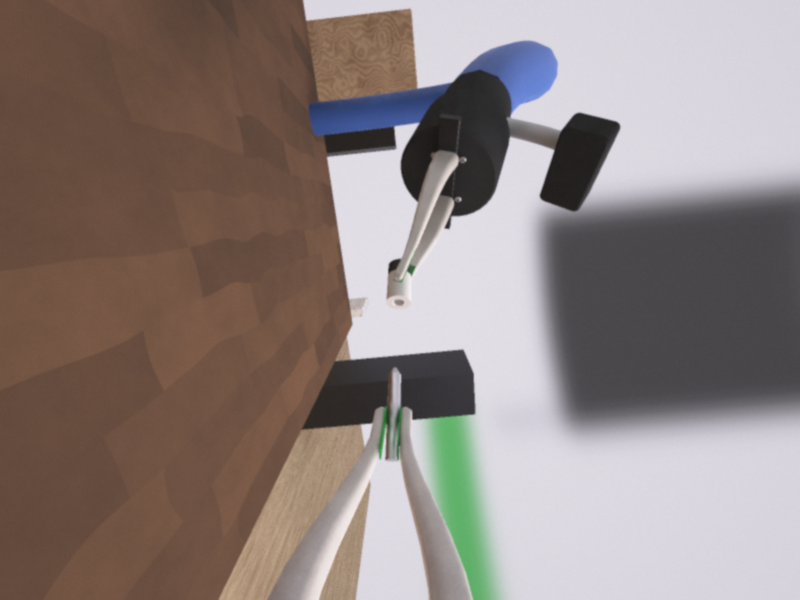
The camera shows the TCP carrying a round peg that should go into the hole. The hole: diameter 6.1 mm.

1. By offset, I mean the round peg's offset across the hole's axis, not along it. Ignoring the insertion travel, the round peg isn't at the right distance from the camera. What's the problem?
It's too close to the camera.
